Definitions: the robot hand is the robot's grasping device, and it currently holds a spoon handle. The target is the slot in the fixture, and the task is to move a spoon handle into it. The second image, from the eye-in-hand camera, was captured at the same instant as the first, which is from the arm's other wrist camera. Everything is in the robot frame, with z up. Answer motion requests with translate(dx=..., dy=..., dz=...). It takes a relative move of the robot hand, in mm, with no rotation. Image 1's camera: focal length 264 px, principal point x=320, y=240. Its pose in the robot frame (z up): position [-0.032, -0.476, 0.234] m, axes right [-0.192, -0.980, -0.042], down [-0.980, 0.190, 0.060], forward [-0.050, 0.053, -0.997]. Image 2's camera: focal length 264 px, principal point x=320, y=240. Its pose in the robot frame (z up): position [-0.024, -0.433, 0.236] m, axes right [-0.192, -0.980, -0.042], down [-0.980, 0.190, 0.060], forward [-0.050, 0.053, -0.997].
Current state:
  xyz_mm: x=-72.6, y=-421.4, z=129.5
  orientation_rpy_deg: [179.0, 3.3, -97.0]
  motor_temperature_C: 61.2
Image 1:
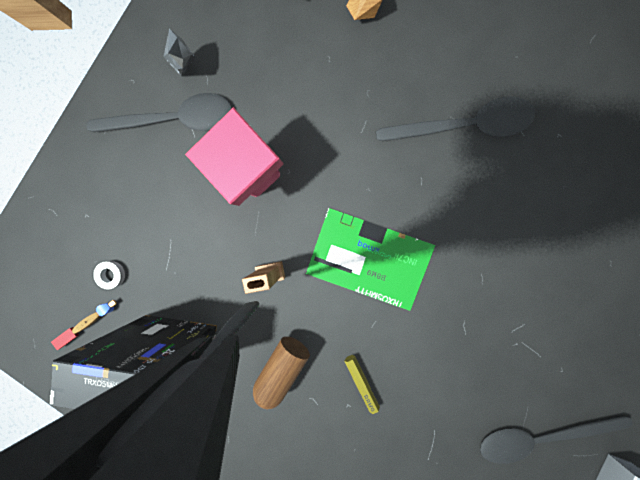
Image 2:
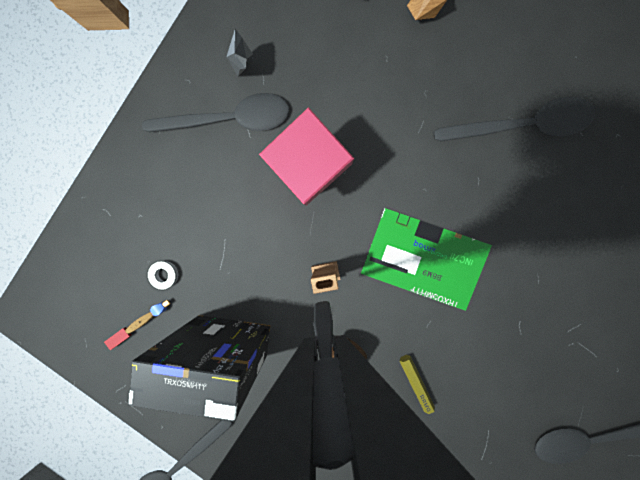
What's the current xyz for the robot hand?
x=-72.6, y=-421.4, z=129.5
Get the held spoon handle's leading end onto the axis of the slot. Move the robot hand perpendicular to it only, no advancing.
translate(dx=11.3, dy=-3.9, dz=0.0)
